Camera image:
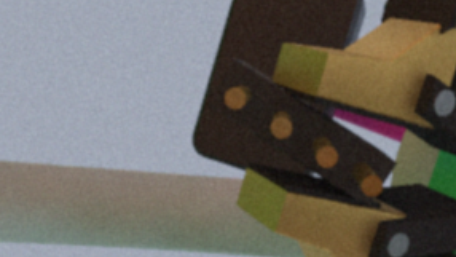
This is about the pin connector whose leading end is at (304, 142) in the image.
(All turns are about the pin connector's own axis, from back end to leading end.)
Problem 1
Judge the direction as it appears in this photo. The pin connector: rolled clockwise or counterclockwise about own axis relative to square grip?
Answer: clockwise
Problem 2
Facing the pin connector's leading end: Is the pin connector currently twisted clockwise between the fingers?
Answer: yes
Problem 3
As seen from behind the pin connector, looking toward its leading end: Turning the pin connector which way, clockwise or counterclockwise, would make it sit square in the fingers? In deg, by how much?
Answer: clockwise, 16°
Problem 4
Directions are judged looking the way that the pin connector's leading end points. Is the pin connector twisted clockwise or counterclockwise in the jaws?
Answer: counterclockwise
